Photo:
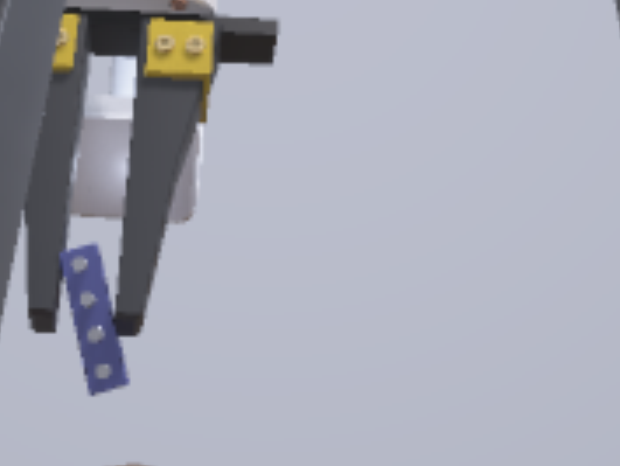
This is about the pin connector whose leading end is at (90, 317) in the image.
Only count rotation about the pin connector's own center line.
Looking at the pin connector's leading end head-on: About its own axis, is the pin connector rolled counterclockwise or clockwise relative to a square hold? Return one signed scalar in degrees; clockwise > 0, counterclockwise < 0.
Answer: -18
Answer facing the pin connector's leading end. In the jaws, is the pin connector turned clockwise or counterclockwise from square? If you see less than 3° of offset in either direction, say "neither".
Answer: counterclockwise
